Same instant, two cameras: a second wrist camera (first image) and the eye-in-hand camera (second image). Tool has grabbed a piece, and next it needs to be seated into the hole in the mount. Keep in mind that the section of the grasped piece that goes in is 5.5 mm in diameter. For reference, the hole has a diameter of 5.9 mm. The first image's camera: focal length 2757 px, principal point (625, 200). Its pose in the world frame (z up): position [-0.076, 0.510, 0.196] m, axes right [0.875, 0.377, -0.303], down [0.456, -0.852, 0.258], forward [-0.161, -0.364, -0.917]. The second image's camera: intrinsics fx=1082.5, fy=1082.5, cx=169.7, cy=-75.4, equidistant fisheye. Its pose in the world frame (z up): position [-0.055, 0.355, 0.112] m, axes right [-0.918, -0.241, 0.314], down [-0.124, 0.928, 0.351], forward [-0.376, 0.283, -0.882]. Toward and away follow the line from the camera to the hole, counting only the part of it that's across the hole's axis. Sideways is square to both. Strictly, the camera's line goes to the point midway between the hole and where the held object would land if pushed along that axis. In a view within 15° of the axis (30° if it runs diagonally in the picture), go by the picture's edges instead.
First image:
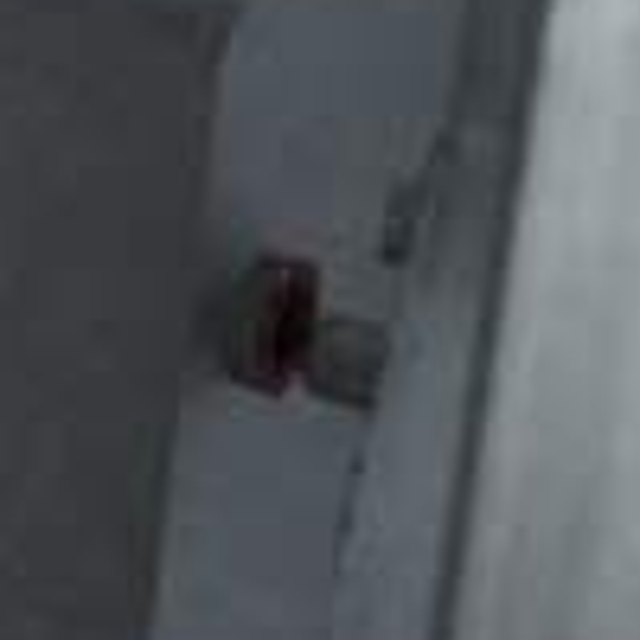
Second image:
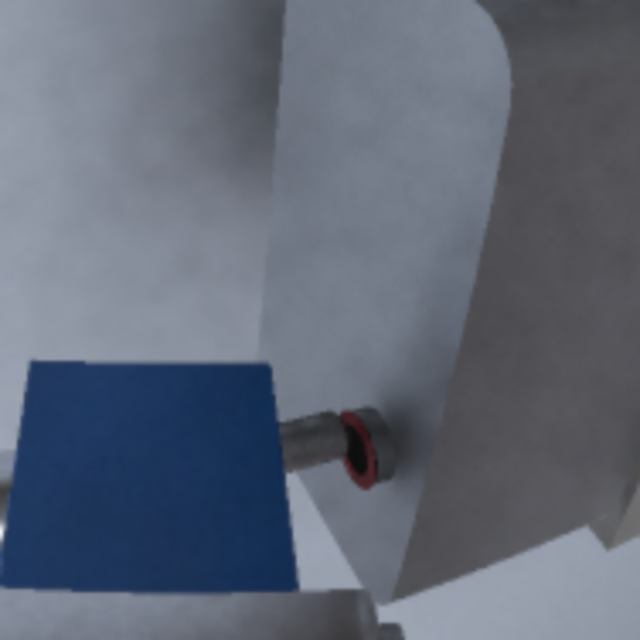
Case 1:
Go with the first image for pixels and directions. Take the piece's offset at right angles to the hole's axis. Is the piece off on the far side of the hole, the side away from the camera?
Yes

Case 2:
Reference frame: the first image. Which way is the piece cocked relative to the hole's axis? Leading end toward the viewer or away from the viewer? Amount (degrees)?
0°
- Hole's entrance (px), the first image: (289, 328)
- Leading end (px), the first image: (312, 350)
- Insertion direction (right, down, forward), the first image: [-0.94, -0.24, 0.24]
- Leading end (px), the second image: (341, 432)
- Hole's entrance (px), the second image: (355, 450)
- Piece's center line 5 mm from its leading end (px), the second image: (299, 444)
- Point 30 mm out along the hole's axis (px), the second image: (80, 519)
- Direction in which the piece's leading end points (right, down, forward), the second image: [0.95, -0.08, 0.31]
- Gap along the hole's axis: 1.1 mm
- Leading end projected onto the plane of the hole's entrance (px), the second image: (351, 430)
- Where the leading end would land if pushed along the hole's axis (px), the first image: (296, 346)
